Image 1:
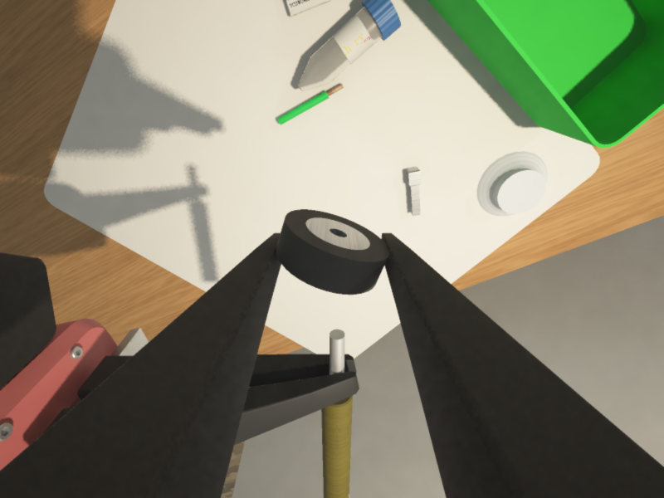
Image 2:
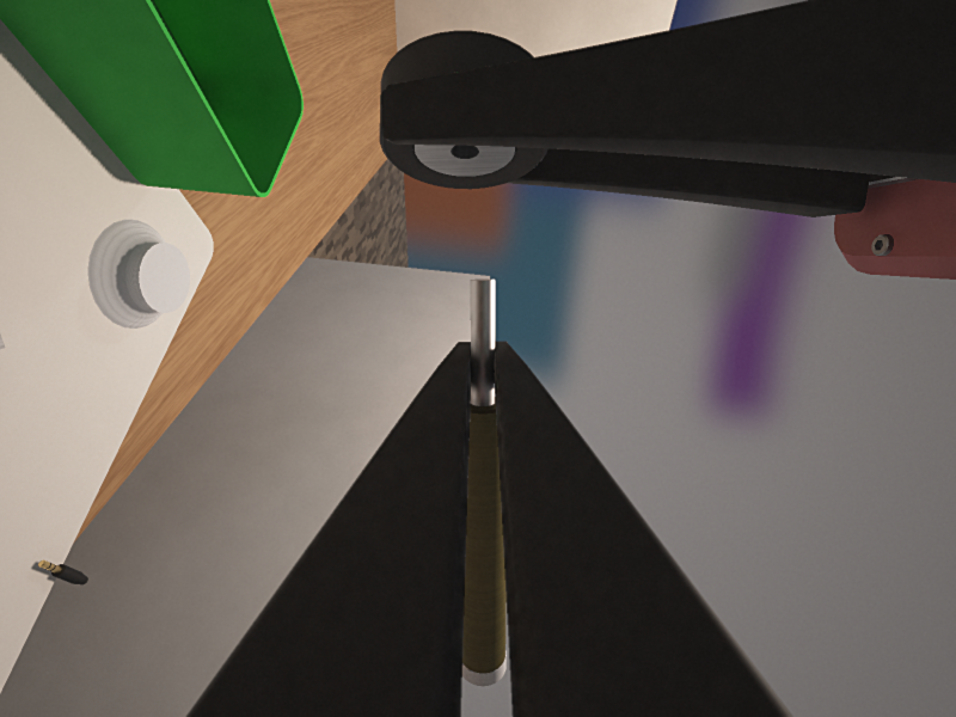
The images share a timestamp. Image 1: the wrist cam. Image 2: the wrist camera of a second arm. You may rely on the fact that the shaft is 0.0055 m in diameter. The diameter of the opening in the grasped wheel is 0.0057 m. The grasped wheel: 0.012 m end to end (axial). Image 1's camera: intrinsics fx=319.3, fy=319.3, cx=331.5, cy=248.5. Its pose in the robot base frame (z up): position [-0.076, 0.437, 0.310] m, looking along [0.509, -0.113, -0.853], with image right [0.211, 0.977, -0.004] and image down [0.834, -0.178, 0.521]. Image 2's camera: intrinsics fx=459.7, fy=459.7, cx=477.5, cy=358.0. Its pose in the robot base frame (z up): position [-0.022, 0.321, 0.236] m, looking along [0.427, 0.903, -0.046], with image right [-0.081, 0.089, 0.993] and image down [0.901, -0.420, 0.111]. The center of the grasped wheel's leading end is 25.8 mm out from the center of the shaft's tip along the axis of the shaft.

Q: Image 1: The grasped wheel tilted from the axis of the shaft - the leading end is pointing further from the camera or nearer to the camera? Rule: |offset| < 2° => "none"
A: none
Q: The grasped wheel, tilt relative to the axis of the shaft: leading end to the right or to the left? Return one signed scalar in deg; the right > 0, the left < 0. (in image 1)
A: -19
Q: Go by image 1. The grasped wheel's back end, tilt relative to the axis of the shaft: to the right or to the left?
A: right
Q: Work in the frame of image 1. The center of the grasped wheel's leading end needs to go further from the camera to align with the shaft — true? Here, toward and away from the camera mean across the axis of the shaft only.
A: no
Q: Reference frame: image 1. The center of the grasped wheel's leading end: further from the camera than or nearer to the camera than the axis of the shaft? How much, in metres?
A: further, 0.0034 m
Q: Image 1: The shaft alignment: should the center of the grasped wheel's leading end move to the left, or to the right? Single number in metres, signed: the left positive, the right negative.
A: -0.0035
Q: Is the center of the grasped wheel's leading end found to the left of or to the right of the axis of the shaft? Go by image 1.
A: left
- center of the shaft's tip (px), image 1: (337,334)
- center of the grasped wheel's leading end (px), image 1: (326,264)
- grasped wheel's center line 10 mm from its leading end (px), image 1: (336,237)
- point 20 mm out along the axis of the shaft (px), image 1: (337,285)
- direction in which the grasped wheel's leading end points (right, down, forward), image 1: [-0.32, 0.86, 0.39]
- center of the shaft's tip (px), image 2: (482,279)
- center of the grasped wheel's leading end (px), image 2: (464,151)
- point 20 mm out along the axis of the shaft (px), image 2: (482,184)
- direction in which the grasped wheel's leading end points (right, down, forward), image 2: [0.00, 0.99, -0.10]
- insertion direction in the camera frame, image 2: [0.00, 0.97, 0.22]
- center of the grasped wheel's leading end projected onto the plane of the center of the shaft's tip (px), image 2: (465,280)
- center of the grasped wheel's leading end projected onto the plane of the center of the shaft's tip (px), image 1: (327,328)
